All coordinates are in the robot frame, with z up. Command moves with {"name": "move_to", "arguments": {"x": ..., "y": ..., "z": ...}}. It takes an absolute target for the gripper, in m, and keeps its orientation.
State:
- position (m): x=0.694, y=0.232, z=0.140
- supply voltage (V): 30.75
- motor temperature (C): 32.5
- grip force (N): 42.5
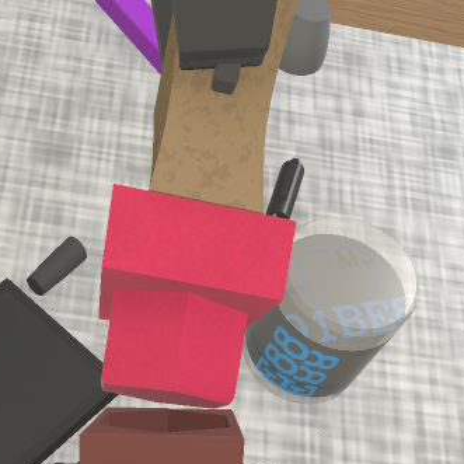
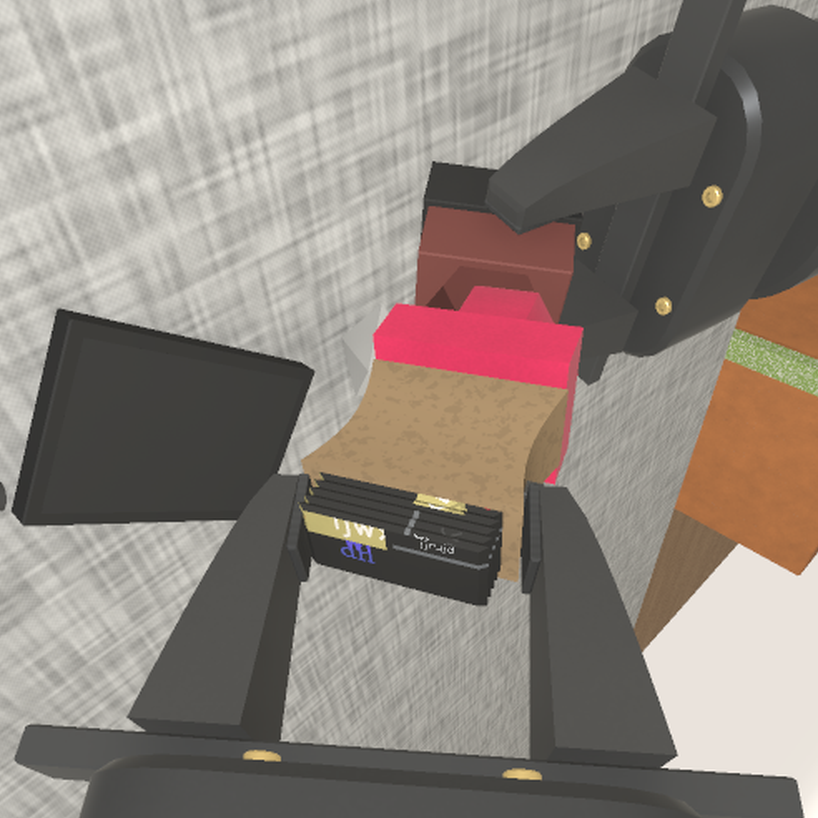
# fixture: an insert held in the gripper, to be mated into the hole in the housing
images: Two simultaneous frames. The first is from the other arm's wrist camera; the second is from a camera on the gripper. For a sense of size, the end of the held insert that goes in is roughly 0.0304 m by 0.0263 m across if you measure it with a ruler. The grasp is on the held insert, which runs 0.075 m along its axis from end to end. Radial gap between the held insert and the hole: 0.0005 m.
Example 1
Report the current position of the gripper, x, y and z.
x=0.694, y=0.232, z=0.140
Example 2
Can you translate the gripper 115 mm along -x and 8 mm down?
{"name": "move_to", "arguments": {"x": 0.579, "y": 0.232, "z": 0.132}}
